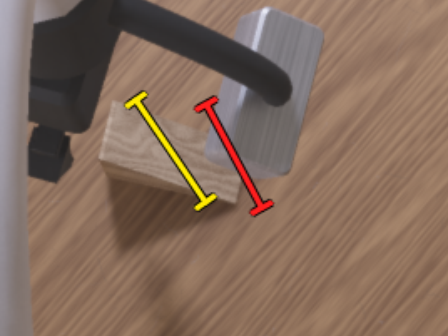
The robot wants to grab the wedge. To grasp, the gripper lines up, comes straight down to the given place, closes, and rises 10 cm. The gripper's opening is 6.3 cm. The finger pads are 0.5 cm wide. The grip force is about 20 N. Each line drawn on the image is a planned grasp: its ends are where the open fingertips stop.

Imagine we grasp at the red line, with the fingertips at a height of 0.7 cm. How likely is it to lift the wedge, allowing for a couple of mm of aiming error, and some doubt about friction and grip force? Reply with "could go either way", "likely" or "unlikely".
unlikely
